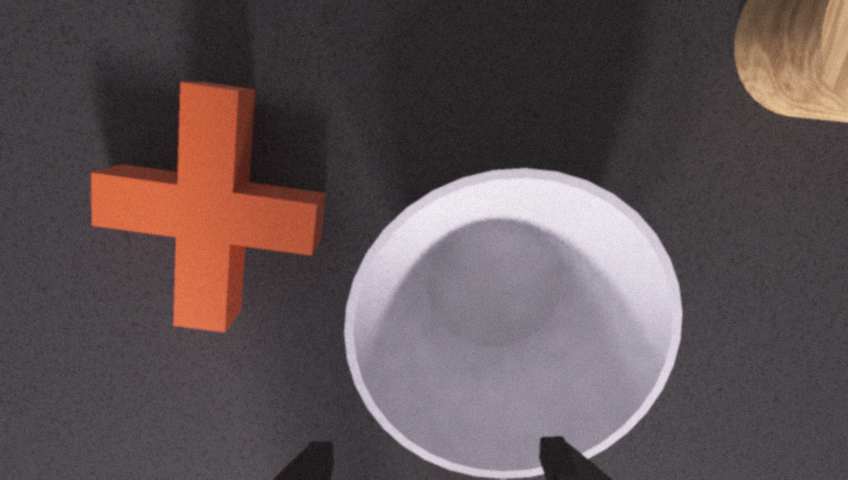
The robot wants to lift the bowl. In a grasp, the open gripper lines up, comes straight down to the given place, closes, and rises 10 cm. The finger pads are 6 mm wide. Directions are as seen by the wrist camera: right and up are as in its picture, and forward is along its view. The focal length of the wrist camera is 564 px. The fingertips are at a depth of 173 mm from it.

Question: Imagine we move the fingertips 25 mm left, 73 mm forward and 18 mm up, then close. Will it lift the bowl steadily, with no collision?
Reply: No
